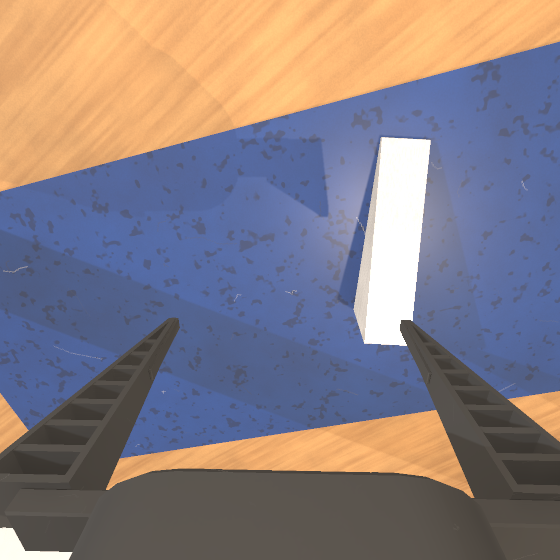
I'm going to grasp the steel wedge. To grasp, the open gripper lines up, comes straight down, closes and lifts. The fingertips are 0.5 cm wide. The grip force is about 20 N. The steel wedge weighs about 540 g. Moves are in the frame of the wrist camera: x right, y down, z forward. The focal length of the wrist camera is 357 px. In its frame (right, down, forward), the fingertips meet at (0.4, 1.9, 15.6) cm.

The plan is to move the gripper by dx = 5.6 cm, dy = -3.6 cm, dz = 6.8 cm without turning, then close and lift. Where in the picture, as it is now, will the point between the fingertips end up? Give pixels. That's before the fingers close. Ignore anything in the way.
(375, 253)

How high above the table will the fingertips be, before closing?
1.1 cm

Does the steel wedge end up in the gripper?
Yes.

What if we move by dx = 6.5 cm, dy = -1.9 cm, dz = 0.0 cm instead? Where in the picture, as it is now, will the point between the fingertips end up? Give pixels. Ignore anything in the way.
(437, 279)

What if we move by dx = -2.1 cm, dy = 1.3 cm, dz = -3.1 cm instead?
(229, 372)

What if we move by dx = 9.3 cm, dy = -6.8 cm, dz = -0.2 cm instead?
(505, 165)

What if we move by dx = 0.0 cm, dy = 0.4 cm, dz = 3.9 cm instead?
(287, 322)
